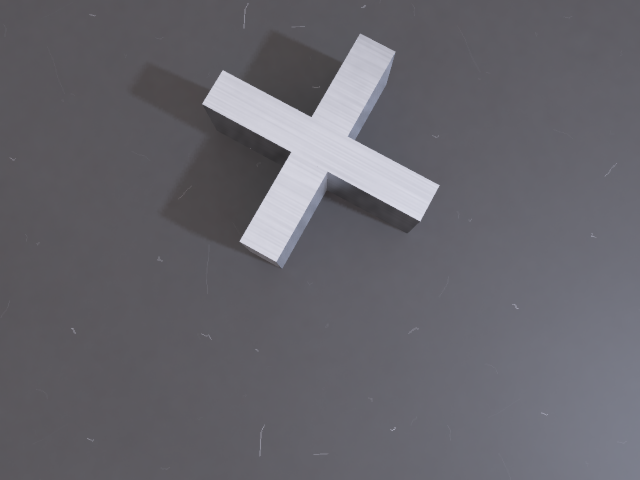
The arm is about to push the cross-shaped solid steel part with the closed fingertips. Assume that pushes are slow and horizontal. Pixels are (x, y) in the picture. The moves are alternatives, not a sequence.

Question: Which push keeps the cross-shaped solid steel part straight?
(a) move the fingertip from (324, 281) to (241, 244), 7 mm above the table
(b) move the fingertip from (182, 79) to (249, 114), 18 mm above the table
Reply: (b)
